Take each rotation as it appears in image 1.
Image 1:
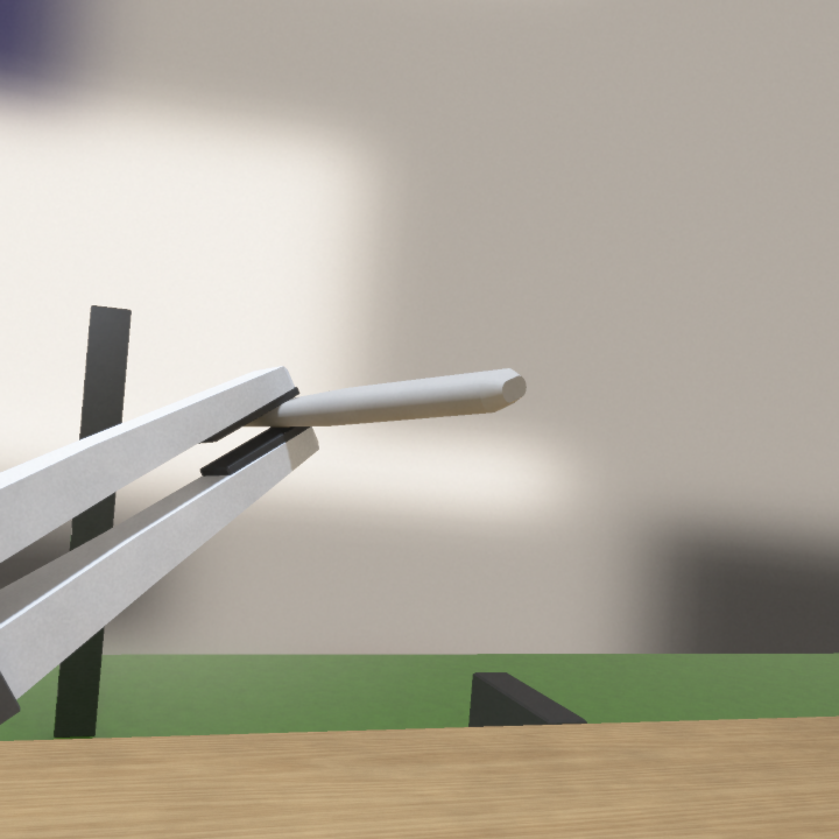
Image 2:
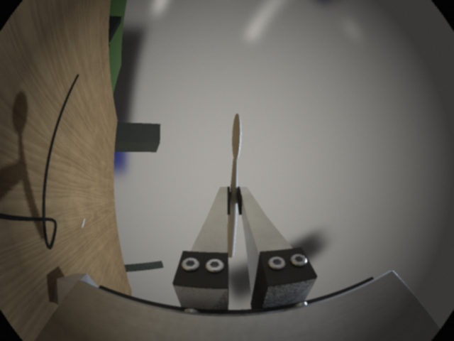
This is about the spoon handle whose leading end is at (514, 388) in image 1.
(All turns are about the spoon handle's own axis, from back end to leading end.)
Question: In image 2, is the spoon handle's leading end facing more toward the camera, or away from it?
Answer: away

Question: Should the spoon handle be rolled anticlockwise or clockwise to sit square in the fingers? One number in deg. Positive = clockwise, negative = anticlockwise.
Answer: -8
